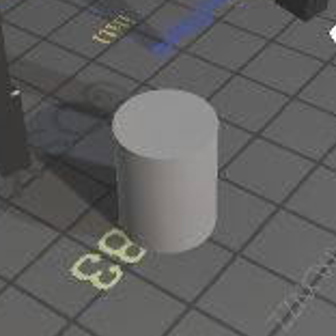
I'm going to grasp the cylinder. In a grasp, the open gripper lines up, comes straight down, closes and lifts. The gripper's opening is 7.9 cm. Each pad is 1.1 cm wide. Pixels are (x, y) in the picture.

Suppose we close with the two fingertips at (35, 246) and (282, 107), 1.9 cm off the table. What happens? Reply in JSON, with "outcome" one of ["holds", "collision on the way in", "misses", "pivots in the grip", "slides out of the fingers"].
{"outcome": "holds"}
